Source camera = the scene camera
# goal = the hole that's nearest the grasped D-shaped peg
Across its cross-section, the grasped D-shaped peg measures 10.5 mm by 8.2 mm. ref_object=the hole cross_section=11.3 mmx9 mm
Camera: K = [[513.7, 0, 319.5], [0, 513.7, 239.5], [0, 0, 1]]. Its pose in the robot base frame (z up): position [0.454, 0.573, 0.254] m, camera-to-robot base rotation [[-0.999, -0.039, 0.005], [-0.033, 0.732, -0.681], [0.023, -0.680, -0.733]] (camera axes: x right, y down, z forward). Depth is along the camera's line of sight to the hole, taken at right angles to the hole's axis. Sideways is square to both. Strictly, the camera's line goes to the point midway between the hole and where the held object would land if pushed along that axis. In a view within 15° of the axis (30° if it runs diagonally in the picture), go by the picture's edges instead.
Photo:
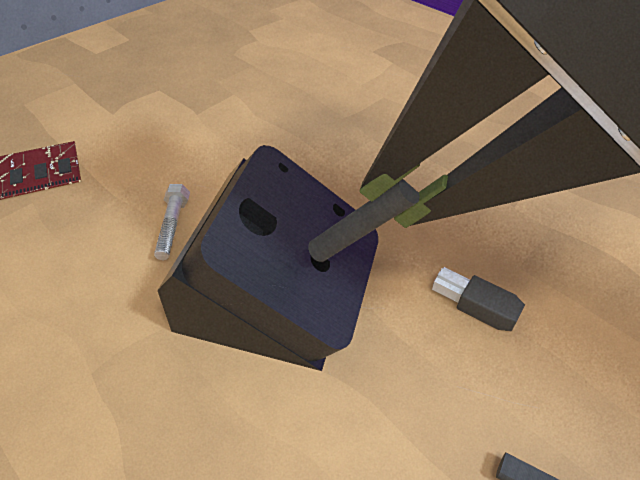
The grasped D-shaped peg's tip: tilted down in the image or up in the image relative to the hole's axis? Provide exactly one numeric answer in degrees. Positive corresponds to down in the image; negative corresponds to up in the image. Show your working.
Tip at (318, 250)
50 mm back along its center line: (400, 196)
If it were straight, that would be at (396, 193)
The difference has a component of 4.8 px down in the image
At about 2.72 px/mm, that's 4.8 / 2.72 = 1.8 mm
Its rear end leans asin(1.8 / 50) = 2° that way, so its tip points up in the image
So: -2
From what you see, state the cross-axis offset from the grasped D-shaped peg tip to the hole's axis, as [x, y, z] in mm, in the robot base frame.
[-7.6, -4.4, -4.5]
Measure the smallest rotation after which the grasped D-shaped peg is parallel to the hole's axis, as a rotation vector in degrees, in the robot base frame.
[0, 2, 0]
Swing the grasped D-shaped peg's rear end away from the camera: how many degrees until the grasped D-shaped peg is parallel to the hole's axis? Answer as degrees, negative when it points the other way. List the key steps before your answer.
Tip at (318, 250)
50 mm back along its center line: (400, 196)
If it were straight, that would be at (396, 193)
The difference has a component of 1.4 px away from the camera
At about 1.54 px/mm, that's 1.4 / 1.54 = 0.9 mm
Its rear end leans asin(0.9 / 50) = 1° that way, so its tip points toward the camera
So: -1
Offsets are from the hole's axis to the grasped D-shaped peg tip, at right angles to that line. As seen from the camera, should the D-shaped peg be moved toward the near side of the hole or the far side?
far
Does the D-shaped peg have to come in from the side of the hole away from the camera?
No
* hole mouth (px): (320, 260)
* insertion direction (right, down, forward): [-0.58, 0.43, 0.69]
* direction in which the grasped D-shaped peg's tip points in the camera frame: [-0.61, 0.41, 0.68]
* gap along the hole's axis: 11.4 mm
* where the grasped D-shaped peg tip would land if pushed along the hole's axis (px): (303, 261)
